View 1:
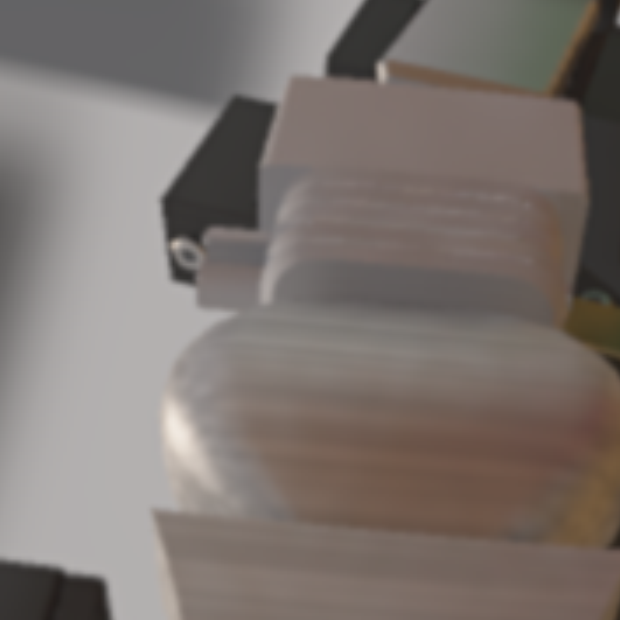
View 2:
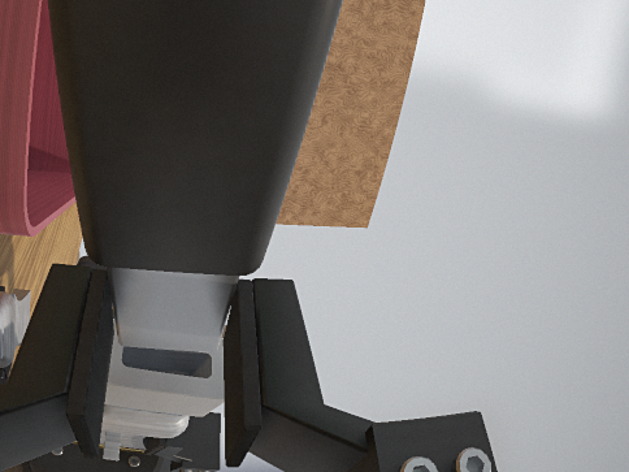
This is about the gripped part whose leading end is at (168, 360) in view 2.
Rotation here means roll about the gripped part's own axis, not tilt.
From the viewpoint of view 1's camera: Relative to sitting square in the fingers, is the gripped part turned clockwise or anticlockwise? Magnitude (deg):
0°
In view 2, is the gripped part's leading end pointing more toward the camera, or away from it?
toward
